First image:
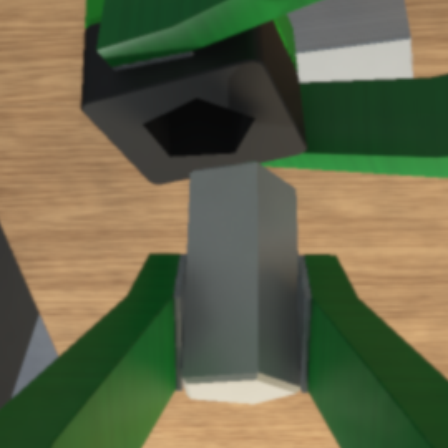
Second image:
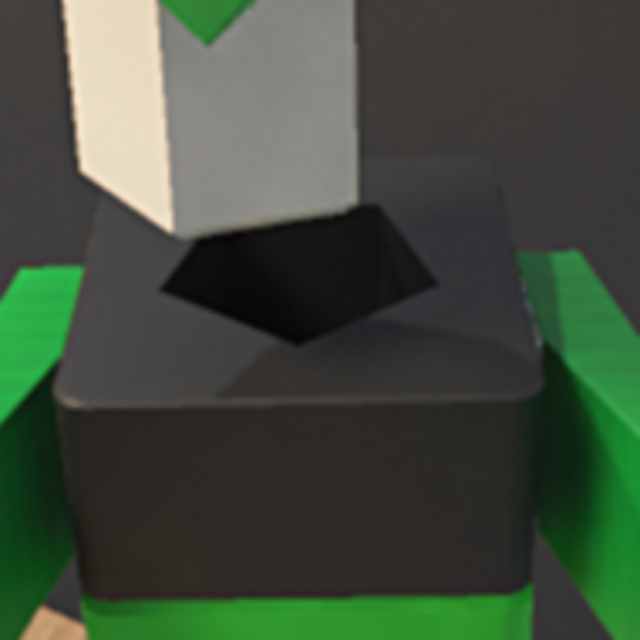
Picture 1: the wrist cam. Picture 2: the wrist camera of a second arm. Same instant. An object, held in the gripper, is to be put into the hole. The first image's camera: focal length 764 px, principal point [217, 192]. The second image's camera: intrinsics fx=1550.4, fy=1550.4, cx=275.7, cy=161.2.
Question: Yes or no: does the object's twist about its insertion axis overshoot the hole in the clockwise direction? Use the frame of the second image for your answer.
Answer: Yes
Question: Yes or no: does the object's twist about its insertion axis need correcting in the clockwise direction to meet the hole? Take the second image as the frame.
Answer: No
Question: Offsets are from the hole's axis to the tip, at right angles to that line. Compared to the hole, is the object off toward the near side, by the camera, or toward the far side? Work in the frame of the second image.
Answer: Toward the near side, 6.1 mm.
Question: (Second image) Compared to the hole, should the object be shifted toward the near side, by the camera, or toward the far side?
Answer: Toward the far side, 6.1 mm.
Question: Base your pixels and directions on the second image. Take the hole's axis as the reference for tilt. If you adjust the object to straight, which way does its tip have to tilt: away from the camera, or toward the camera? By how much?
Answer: Away from the camera, 4 degrees
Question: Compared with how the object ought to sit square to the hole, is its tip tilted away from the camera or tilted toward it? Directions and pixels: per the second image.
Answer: Toward it
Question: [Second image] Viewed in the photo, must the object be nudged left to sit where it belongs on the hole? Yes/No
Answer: No
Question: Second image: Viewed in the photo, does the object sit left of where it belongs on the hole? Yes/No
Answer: Yes
